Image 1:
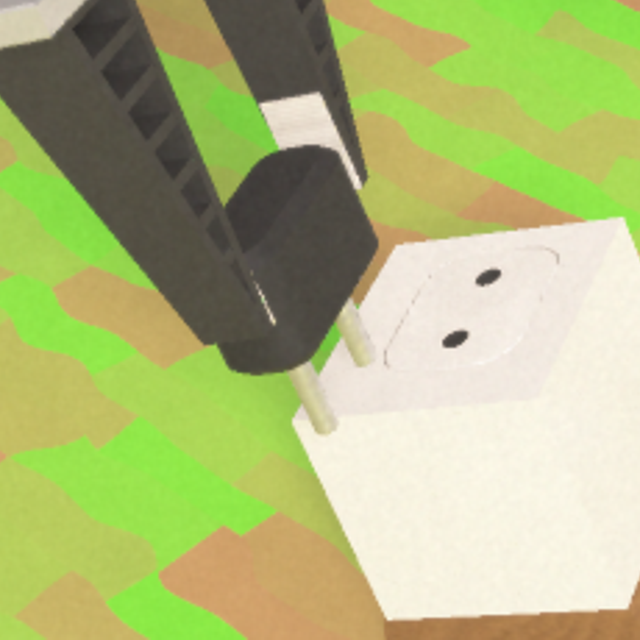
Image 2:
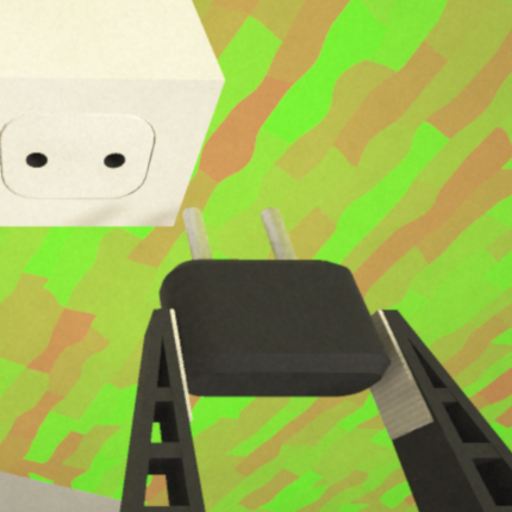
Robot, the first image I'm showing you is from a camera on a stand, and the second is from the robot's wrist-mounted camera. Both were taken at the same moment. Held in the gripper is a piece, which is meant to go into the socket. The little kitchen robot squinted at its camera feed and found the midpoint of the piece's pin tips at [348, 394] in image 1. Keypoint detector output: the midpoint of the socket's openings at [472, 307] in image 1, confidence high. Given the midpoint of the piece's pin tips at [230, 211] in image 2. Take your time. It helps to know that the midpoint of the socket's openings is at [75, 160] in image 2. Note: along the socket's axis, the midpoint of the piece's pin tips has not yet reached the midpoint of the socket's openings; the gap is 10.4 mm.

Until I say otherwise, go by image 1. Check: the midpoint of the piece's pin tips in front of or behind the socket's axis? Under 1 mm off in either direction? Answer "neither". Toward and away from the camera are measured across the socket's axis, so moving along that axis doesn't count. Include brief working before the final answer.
Image 1: tip at [348, 394], socket at [472, 307]
Image 2: tip at [230, 211], socket at [75, 160]
Let g be the gap along the axis, d the offset away from image 1's camera, and s the offset to the right in image 1
s ≈ -26.9 mm
In image 1 it looks -5.0 mm out along the axis: 0.86 g + 0.5 d + 0.02 s = -5.0
In image 2 it looks 36.6 mm across the axis (right is positive): -0.88 d - 0.48 s = 36.6
Solving: g = 10.5 mm, d = -26.9 mm
Answer: In front
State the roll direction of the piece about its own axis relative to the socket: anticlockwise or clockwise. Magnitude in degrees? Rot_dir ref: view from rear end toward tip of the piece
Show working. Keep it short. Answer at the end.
Across its tip, its midline runs from [338, 396] to [358, 393]
Matched to the socket, that would run from [338, 395] to [358, 393]
So it's rolled about 1° anticlockwise
Answer: 1 degree anticlockwise
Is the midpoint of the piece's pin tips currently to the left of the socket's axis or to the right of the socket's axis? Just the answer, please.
Left
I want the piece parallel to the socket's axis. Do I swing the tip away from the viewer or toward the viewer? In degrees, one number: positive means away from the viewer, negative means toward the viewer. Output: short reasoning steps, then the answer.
Tip at [348, 394]
30 mm back along its center line: [282, 254]
If it were straight, that would be at [283, 256]
The difference has a component of 2.3 px away from the viewer
At about 2.68 px/mm, that's 2.3 / 2.68 = 0.9 mm
Its rear end leans asin(0.9 / 30) = 2° that way, so its tip points toward the viewer
Answer: +2
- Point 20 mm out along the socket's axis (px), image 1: [434, 221]
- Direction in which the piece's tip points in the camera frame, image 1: [0.34, 0.87, 0.35]
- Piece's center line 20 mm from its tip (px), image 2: [251, 284]
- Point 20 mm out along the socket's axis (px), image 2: [80, 226]
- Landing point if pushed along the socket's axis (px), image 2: [219, 179]
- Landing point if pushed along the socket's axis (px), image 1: [369, 441]
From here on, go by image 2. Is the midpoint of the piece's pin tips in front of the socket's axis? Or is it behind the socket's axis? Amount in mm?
17.8 mm behind
